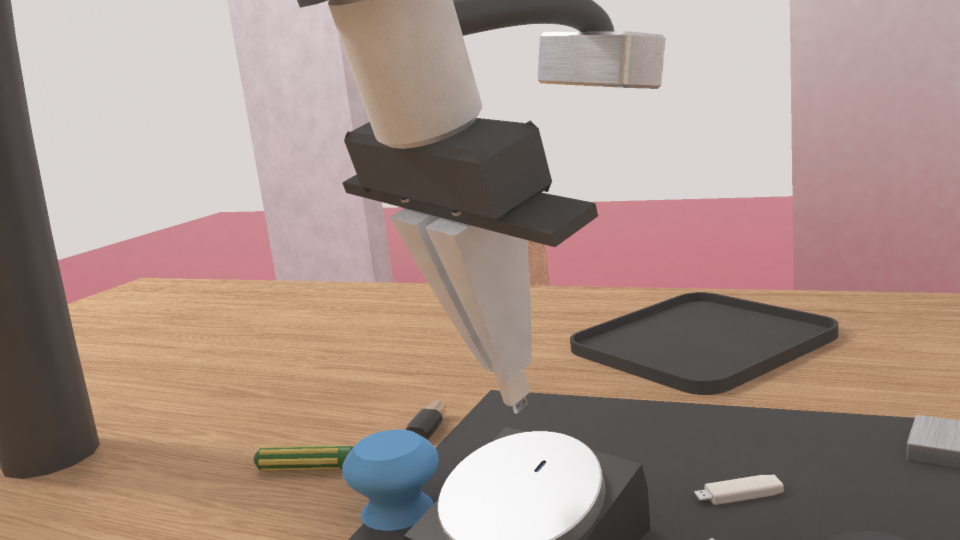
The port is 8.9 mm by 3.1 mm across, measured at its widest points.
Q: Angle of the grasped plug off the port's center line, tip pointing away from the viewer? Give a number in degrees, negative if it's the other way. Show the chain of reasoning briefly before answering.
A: If it were straight, the grasped plug would be seen about 55° from end-on
It's seen about 52° from end-on
Its rear end leans 55 - 52 = 3° toward the viewer, so its tip points away from the viewer
=> +3

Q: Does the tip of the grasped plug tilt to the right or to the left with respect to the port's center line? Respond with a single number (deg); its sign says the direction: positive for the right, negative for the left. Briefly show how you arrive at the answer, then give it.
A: Tip at (521,408)
10 mm back along its center line: (515,391)
If it were straight, that would be at (515,391)
The difference has a component of 0.1 px to the right
At about 2.17 px/mm, that's 0.1 / 2.17 = 0.0 mm
Its rear end leans asin(0.0 / 10) = 0° that way
=> 0

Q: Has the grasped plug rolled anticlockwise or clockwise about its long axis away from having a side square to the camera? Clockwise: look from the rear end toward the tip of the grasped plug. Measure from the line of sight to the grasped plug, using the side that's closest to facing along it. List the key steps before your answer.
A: Across its tip, its midline runs from (515,413) to (527,403)
Square to the camera, that would run from (512,411) to (529,405)
So it's rolled about 33° anticlockwise
=> Anticlockwise

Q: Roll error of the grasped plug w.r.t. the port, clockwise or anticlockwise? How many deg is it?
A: 10° clockwise

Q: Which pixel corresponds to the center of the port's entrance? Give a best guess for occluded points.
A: (540,466)

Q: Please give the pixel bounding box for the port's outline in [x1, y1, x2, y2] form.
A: [534, 460, 546, 472]

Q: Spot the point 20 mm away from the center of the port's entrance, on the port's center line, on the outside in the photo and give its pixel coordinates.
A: (529,434)

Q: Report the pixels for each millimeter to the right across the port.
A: 2.1

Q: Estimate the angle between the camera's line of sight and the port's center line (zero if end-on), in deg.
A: 51

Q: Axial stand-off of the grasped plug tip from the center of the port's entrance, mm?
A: 35.6 mm

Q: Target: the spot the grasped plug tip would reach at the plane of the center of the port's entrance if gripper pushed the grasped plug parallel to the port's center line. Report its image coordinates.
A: (539,466)

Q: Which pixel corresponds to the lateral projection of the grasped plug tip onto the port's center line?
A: (521,408)

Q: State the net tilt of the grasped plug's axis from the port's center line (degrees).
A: 3

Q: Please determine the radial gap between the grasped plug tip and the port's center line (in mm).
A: 0.2
